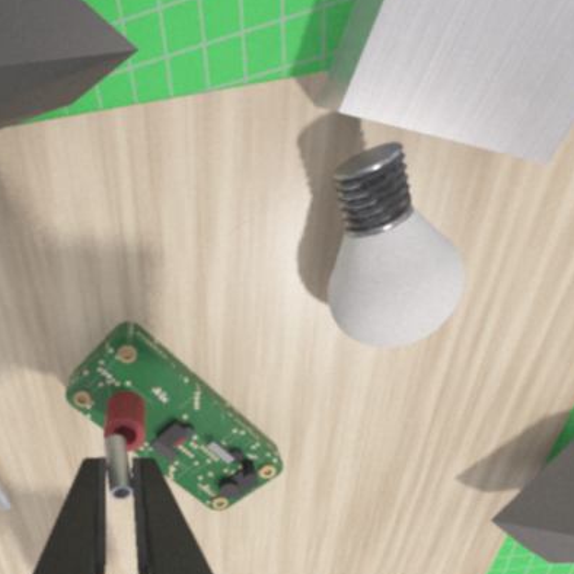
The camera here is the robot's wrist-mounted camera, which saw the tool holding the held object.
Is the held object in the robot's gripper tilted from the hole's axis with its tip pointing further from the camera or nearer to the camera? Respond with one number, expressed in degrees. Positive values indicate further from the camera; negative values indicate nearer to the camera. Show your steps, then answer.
Tip at (114, 442)
10 mm back along its center line: (118, 470)
If it were straight, that would be at (112, 465)
The difference has a component of 5.1 px further from the camera
At about 2.83 px/mm, that's 5.1 / 2.83 = 1.8 mm
Its rear end leans asin(1.8 / 10) = 10° that way, so its tip points nearer to the camera
Answer: -10
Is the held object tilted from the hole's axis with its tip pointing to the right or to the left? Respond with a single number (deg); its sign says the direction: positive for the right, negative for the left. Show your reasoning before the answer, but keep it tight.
Tip at (114, 442)
10 mm back along its center line: (118, 470)
If it were straight, that would be at (112, 465)
The difference has a component of 6.4 px to the right
At about 3.71 px/mm, that's 6.4 / 3.71 = 1.7 mm
Its rear end leans asin(1.7 / 10) = 10° that way, so its tip points to the left
Answer: -10
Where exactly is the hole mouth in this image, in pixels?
(124, 436)
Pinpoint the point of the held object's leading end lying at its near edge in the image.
(115, 434)
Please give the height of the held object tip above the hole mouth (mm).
3.2 mm
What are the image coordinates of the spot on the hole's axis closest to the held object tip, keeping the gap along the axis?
(123, 443)
